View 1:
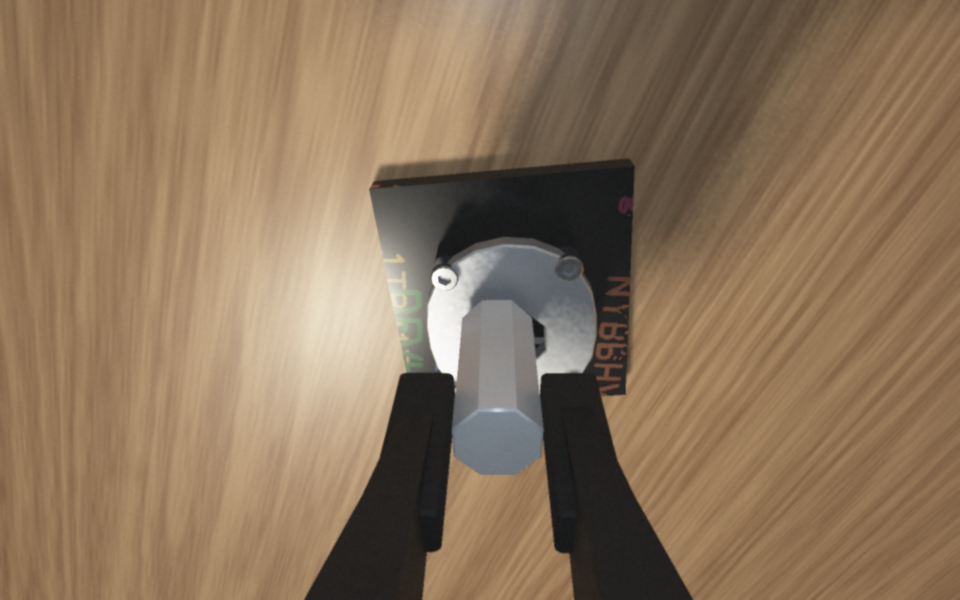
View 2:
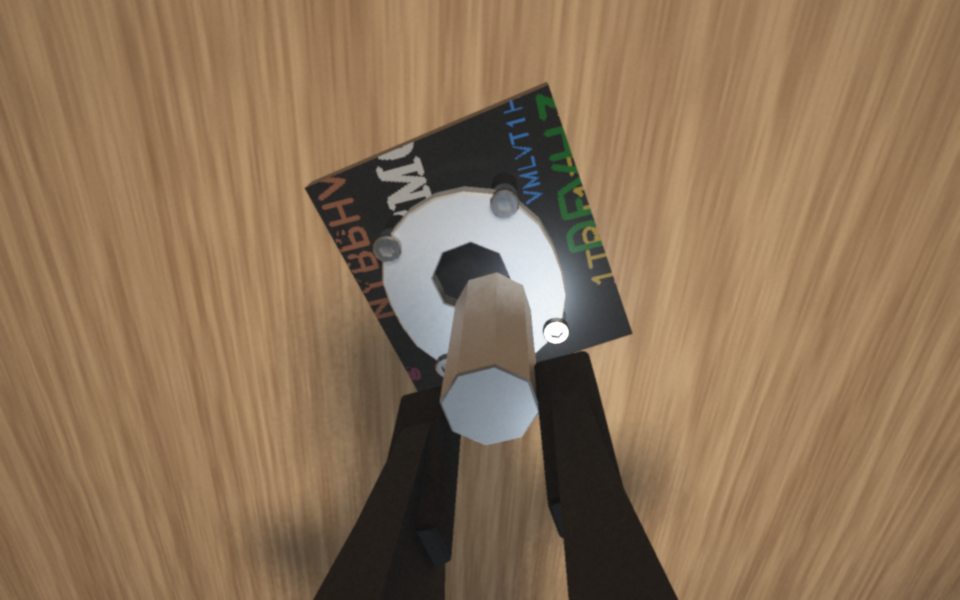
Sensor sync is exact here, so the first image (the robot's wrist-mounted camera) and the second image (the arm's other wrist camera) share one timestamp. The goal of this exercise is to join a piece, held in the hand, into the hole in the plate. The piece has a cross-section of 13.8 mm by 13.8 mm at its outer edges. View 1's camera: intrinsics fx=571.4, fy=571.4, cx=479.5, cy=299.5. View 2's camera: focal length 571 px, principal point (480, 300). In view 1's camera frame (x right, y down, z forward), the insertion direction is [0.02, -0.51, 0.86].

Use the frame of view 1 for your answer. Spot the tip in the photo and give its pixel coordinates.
(496, 328)
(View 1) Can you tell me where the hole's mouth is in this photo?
(511, 341)
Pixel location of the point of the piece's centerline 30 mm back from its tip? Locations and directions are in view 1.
(497, 434)
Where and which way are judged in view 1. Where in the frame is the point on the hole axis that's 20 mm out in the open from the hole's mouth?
(514, 404)
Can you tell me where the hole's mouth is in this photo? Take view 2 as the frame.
(470, 279)
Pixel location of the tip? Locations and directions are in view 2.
(493, 306)
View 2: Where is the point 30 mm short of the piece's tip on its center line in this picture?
(490, 399)
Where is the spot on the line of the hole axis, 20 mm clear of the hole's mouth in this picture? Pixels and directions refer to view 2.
(464, 329)
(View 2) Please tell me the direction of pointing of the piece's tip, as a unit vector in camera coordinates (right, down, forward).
[0.04, -0.45, 0.89]
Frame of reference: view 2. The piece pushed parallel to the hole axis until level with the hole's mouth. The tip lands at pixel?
(493, 298)
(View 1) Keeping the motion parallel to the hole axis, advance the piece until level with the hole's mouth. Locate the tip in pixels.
(496, 319)
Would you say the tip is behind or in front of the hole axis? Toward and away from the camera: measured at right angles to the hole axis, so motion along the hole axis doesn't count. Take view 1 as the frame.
In front
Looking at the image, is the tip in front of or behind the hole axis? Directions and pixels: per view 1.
In front
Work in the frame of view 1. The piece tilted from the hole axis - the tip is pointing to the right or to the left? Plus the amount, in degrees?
0.0°
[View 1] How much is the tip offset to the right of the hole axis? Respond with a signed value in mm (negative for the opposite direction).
-3
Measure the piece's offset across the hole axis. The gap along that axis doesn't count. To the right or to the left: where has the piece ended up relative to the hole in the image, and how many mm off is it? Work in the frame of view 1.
To the left, 3 mm
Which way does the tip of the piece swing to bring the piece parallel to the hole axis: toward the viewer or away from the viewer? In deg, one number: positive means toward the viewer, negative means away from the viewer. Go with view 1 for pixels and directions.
0.0
